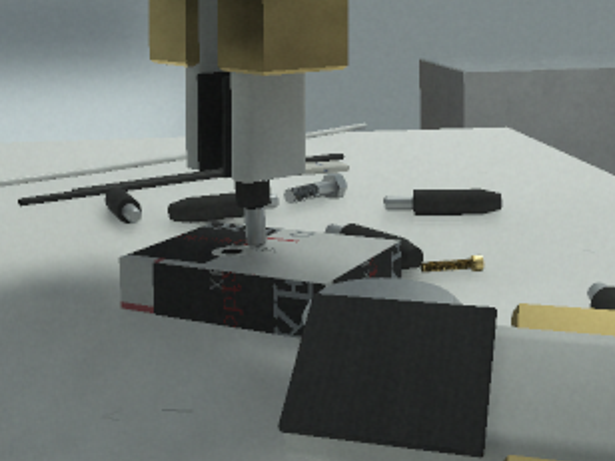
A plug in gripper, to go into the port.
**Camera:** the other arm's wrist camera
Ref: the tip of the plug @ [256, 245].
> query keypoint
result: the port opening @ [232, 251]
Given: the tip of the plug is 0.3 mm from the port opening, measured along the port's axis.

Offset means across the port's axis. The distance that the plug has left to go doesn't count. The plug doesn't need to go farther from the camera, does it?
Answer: No, it doesn't.
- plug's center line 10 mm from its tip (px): [254, 208]
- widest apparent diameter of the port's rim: 22 px
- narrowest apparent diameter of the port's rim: 5 px
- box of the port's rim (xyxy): [221, 248, 243, 254]
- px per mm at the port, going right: 3.8
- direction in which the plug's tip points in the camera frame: [0.08, 1.00, 0.01]
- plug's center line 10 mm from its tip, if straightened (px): [255, 208]
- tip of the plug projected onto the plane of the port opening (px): [257, 246]
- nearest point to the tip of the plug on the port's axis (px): [232, 250]
